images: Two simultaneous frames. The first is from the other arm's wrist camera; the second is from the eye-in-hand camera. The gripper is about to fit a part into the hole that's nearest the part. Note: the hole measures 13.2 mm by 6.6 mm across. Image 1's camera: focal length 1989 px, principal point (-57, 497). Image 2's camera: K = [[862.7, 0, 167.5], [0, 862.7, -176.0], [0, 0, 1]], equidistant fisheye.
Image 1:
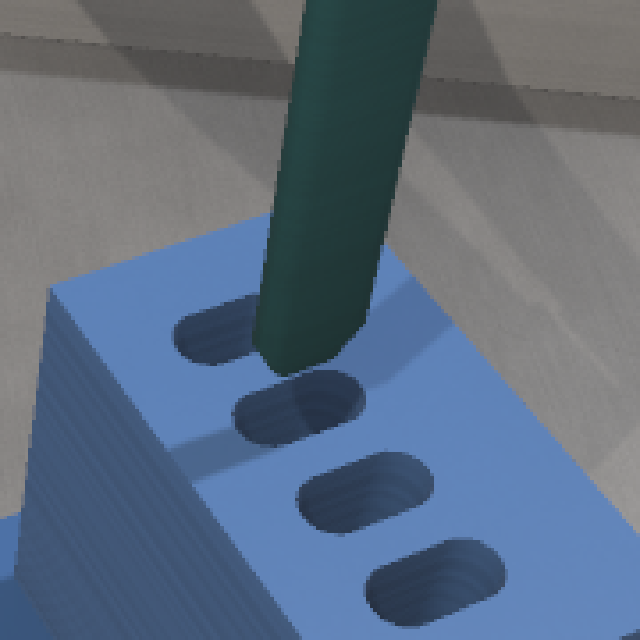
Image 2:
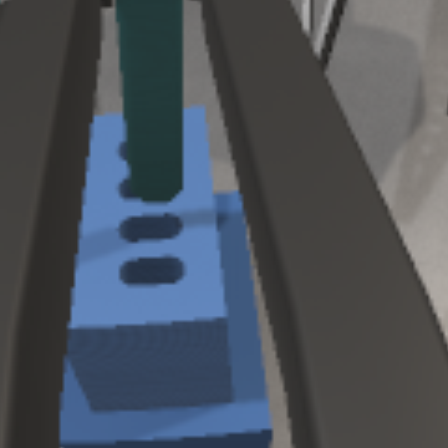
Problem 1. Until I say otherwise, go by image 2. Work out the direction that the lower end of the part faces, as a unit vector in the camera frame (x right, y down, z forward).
[0.02, 0.87, 0.50]
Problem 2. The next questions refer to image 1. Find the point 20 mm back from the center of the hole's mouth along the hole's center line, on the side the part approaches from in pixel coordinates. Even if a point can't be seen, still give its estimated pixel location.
(344, 249)
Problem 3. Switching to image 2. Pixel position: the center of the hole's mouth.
(150, 227)
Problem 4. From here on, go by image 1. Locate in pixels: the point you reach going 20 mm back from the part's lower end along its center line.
(335, 192)
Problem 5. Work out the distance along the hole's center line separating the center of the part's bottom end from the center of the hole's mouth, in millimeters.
9
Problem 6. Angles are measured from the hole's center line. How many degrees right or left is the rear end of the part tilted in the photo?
3° left.
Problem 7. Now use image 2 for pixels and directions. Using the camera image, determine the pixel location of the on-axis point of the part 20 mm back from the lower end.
(154, 135)
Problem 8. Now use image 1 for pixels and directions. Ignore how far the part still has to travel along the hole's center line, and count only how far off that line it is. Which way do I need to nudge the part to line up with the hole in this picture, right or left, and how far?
Right, 1 mm
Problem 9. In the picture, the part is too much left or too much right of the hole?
Too much left
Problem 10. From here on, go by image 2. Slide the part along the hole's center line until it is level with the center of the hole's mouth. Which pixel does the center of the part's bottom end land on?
(161, 222)
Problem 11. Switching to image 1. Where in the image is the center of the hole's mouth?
(299, 407)
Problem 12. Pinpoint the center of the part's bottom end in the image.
(303, 358)
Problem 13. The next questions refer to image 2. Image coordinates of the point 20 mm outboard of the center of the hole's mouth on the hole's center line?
(139, 171)
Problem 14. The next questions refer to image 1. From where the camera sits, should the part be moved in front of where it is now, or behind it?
behind
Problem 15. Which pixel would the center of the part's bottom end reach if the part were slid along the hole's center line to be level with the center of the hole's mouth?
(285, 424)
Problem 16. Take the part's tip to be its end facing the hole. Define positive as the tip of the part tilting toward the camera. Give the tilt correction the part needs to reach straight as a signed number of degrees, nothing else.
3
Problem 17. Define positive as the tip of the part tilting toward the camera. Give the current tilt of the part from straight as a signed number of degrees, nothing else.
-3
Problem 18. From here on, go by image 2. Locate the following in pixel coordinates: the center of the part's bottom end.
(157, 198)
